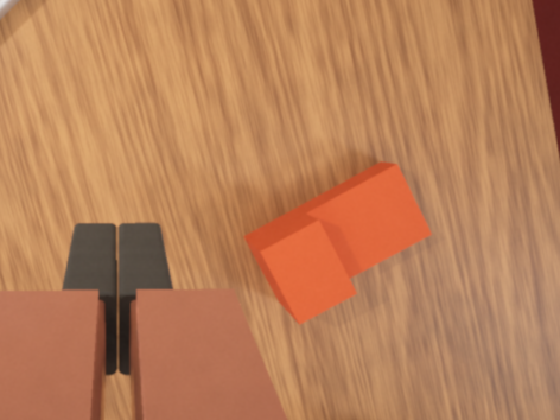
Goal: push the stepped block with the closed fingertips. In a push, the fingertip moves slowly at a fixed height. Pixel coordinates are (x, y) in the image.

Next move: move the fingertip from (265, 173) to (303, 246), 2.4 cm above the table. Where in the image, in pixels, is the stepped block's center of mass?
(326, 244)

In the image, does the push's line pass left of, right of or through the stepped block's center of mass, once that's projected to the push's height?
Left of it

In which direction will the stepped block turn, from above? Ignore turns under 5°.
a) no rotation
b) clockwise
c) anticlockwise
c
